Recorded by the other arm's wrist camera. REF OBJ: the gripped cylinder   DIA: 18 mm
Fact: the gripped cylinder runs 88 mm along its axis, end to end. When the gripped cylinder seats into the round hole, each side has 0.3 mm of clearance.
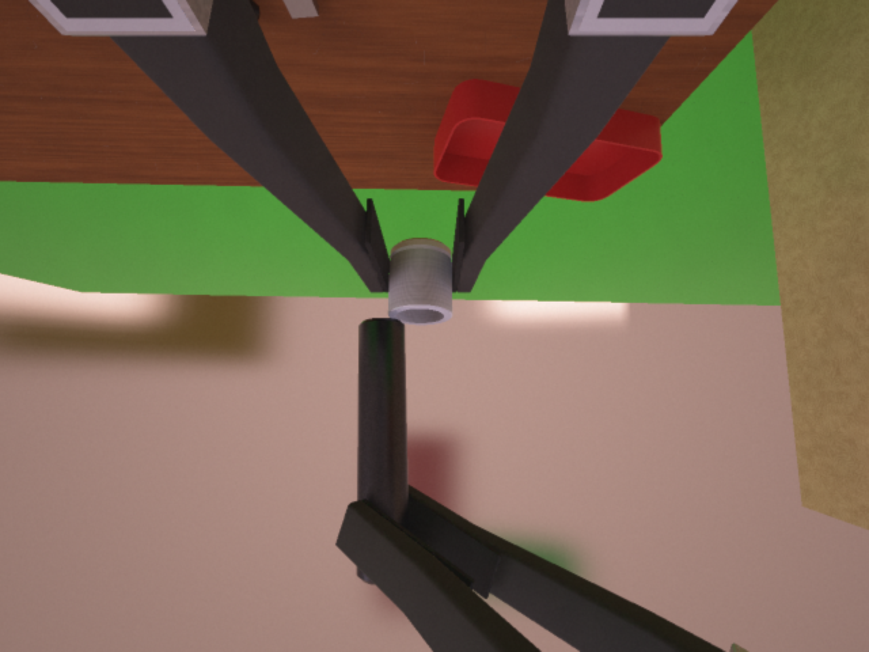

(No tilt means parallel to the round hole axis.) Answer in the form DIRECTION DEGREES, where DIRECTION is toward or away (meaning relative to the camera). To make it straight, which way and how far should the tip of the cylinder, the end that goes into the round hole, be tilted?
away 3
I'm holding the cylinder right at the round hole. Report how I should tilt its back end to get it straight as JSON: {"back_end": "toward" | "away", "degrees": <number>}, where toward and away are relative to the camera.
{"back_end": "toward", "degrees": 3}
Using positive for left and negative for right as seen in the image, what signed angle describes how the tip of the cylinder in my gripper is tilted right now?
2°
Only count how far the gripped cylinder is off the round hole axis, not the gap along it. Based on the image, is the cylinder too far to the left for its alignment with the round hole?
Yes
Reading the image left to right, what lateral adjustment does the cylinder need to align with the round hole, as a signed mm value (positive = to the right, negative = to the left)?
+14.9 mm
